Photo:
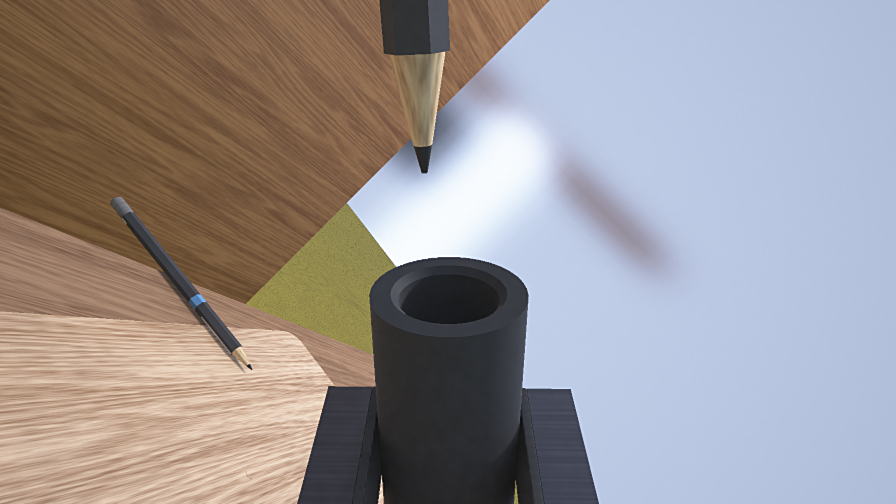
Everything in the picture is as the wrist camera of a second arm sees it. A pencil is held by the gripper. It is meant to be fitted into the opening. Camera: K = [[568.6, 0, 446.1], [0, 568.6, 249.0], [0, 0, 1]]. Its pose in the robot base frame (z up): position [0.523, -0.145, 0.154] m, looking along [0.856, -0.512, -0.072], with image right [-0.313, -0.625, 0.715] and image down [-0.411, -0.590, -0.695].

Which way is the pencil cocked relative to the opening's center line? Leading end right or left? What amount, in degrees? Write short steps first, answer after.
Leading end at (424, 172)
10 mm back along its center line: (419, 92)
If it were straight, that would be at (423, 92)
The difference has a component of 3.7 px left
At about 8.31 px/mm, that's 3.7 / 8.31 = 0.4 mm
Its tail end leans asin(0.4 / 10) = 2° that way, so its leading end points right
Final answer: right, 2°
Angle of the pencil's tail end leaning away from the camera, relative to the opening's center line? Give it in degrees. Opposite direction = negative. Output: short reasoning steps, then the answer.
If it were straight, the pencil would be seen about 72° from end-on
It's seen about 74° from end-on
Its tail end leans 74 - 72 = 2° away from the camera, so its leading end points towards the camera
Final answer: 2
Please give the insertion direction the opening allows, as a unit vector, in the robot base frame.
[0.00, -0.75, -0.66]
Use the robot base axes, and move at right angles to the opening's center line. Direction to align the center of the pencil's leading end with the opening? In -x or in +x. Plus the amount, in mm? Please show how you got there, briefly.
Move right ≈ 2.8 mm, along [-0.29, -0.63, 0.72]
Move away from the camera ≈ -12.4 mm, along [0.96, -0.19, 0.22]
x: 2.8 × -0.29 + -12.4 × 0.96 = -12.7 mm
Final answer: -x, 12.7 mm
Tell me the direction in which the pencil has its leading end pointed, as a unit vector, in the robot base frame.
[-0.05, -0.77, -0.63]
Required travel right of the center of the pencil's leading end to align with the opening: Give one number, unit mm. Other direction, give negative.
2.8
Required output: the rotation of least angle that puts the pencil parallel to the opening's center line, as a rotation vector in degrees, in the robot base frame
[2, -2, 2]
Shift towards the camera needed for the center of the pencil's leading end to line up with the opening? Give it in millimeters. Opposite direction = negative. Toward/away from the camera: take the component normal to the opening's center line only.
12.4
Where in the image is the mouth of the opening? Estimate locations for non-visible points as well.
(448, 292)
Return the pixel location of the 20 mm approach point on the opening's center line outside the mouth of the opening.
(448, 119)
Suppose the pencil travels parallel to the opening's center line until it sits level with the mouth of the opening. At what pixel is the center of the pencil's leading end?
(426, 246)
